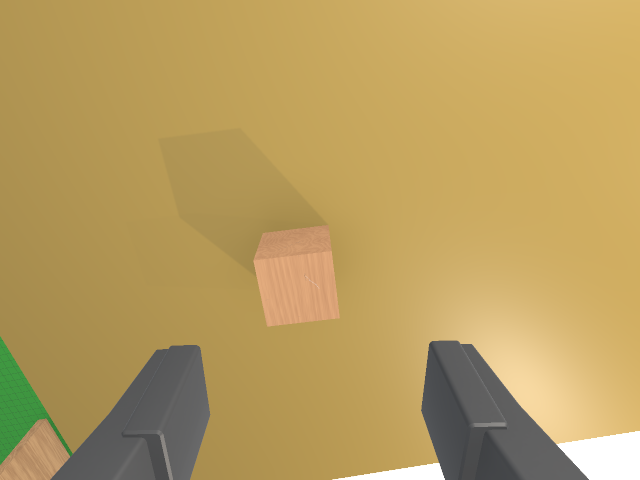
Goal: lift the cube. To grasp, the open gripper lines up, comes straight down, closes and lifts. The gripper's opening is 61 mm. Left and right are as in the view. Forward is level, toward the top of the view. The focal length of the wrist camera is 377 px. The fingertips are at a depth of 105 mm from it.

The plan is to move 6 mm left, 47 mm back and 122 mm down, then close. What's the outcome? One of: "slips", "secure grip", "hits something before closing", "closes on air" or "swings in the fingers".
secure grip

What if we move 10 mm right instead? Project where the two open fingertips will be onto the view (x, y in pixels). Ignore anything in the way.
(243, 381) and (461, 377)

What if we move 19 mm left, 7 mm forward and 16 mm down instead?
(157, 328) and (353, 324)

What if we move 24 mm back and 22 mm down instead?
(229, 389) and (400, 386)

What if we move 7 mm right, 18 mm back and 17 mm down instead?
(246, 386) and (425, 383)

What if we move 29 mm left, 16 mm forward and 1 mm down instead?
(89, 330) and (320, 326)
